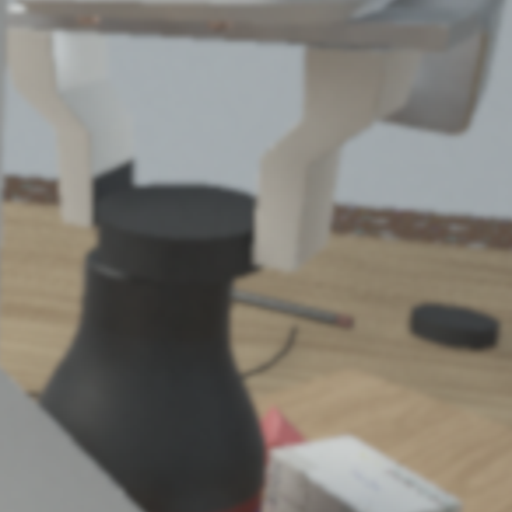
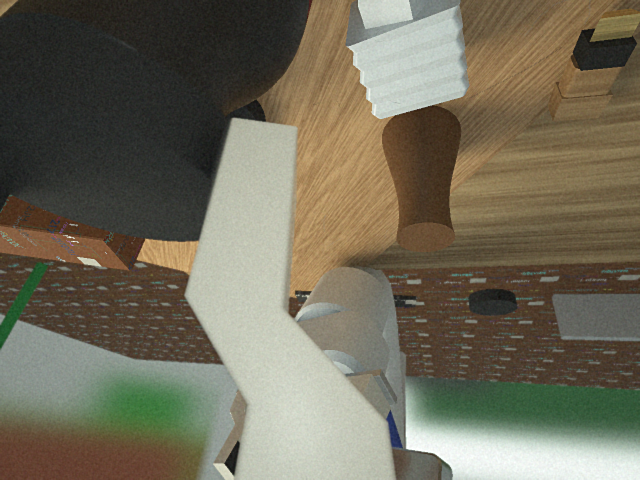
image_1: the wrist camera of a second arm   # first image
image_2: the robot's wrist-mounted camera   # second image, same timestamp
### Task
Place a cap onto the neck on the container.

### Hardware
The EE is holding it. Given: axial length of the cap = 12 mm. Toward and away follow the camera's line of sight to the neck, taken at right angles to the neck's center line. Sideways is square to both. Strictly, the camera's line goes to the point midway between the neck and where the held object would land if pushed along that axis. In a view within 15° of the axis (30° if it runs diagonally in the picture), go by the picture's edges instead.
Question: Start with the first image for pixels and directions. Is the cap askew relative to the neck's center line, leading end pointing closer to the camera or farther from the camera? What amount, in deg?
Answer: Farther, 7°
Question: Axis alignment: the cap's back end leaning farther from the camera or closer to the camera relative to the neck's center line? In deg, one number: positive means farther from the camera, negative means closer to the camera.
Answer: -7
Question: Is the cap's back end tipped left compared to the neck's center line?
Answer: Yes
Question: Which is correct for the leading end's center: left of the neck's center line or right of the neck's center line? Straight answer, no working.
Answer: Right
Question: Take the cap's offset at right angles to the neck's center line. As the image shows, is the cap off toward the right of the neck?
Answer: Yes
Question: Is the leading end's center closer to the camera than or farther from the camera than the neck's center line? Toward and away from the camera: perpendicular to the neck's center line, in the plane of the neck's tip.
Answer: Closer
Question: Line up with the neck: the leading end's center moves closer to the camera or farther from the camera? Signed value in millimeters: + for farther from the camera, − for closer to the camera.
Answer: 1.4
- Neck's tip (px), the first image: (158, 259)
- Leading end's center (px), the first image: (181, 250)
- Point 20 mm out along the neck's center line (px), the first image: (164, 187)
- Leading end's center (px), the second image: (126, 135)
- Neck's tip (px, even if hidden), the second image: (106, 124)
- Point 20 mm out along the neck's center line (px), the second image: (55, 205)
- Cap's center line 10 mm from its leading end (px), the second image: (108, 180)
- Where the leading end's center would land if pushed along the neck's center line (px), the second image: (133, 123)
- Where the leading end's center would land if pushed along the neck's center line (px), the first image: (180, 262)
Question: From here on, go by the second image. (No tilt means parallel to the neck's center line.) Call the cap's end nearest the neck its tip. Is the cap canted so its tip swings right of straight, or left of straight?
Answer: Left
